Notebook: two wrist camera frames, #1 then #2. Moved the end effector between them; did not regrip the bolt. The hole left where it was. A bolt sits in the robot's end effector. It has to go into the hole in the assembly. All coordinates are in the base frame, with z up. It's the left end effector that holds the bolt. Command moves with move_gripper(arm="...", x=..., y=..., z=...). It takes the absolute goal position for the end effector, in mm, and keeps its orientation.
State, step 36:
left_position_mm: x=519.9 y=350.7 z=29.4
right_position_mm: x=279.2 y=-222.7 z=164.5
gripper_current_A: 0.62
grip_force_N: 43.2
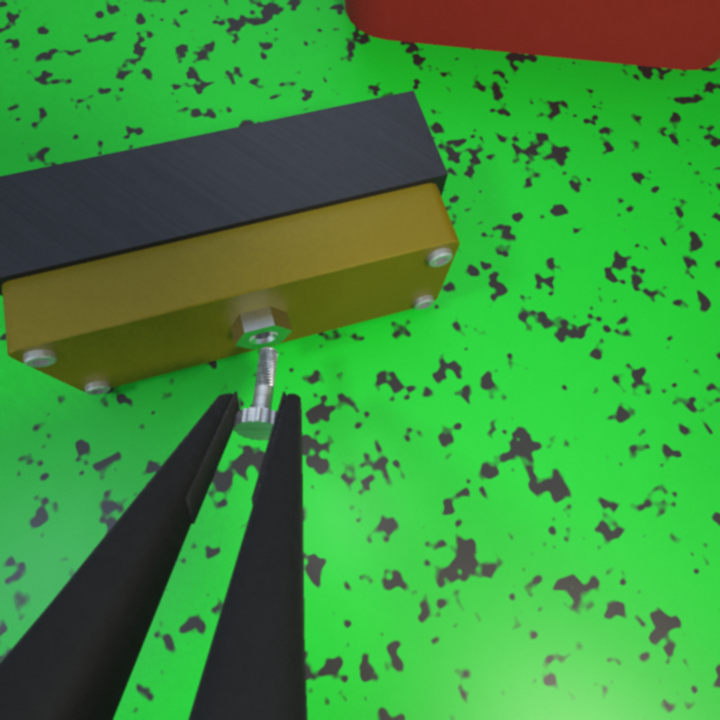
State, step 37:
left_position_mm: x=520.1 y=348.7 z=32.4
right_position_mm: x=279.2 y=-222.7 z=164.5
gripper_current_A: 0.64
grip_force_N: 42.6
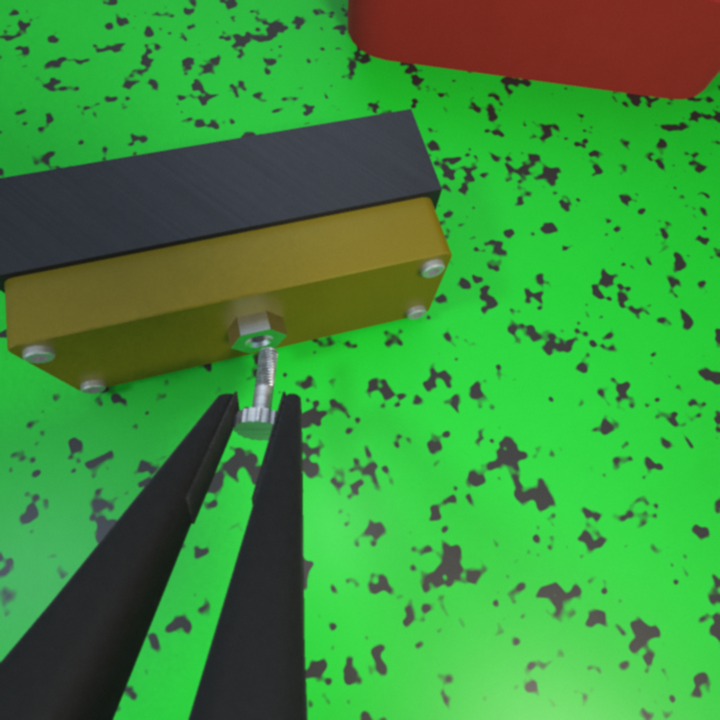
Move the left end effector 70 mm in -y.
move_gripper(arm="left", x=520.1, y=278.7, z=32.4)
